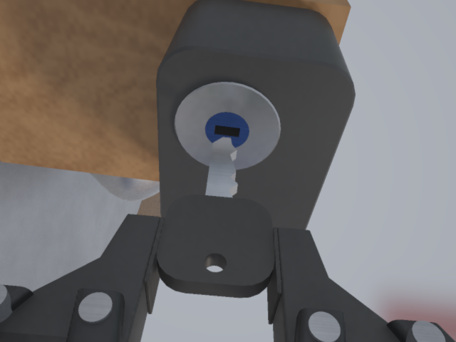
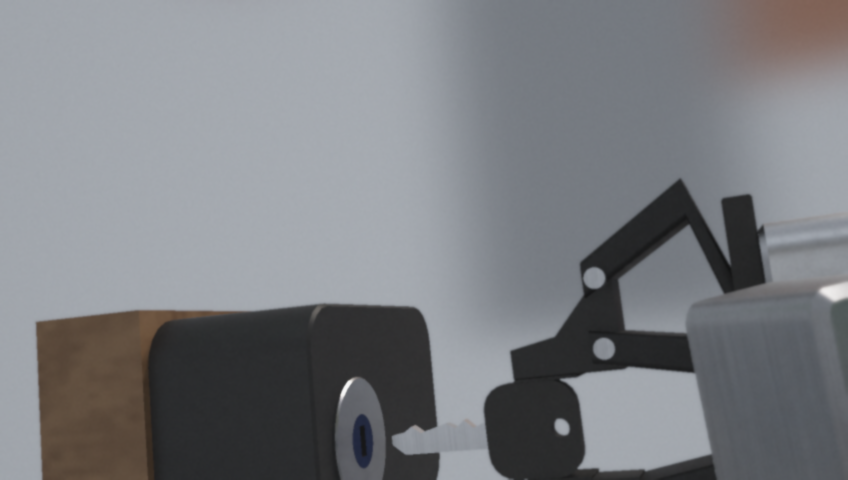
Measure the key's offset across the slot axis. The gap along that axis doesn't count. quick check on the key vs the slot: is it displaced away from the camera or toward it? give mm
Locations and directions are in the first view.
toward the camera, 3 mm
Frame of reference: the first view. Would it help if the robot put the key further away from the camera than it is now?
Yes
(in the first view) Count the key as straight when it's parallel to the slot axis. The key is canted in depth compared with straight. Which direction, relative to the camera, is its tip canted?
Away from the camera
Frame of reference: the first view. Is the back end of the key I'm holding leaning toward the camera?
Yes.
